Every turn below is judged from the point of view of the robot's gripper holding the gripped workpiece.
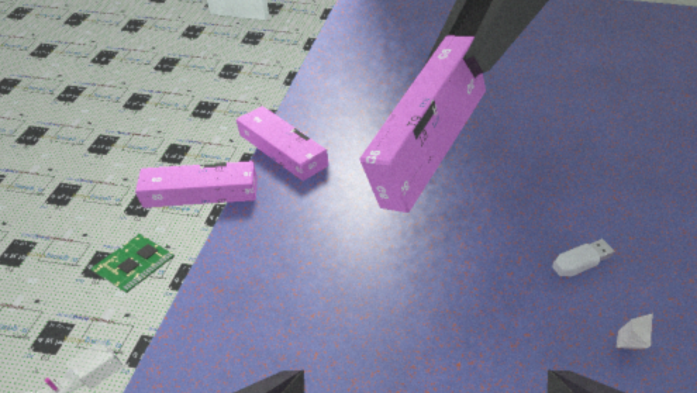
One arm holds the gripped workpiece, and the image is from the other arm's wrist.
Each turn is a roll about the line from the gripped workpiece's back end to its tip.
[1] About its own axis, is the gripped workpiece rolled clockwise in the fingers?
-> No
